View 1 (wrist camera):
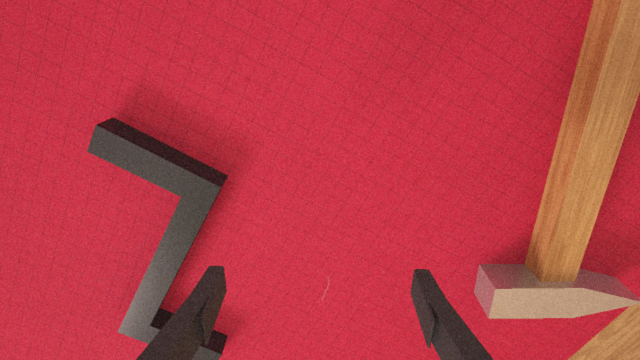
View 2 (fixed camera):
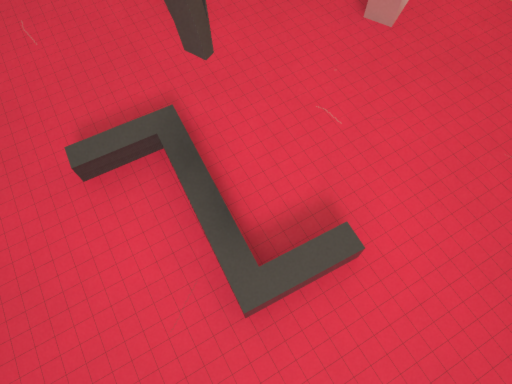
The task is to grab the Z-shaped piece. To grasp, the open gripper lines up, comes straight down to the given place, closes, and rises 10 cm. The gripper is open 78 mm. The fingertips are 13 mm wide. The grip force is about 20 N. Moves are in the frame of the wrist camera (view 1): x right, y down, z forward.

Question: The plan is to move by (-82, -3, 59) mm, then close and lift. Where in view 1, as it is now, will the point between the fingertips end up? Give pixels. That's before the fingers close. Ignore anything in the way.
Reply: (178, 245)

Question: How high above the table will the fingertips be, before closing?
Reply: 3 mm

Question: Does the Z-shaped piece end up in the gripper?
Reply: Yes.

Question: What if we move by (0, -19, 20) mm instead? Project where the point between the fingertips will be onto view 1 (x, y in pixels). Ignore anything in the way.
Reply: (319, 227)
